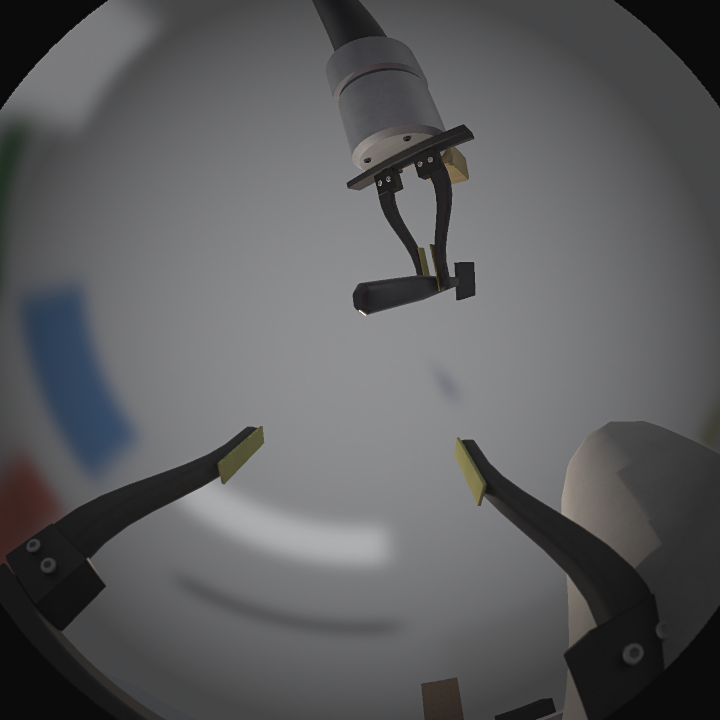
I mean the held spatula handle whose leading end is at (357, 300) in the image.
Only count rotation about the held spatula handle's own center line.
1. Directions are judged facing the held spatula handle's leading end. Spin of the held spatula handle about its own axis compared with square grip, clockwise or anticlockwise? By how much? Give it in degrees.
8.4° clockwise
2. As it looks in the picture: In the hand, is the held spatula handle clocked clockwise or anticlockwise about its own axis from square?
clockwise
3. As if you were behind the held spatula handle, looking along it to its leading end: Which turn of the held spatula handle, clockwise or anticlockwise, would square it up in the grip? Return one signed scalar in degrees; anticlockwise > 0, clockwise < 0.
-8.4
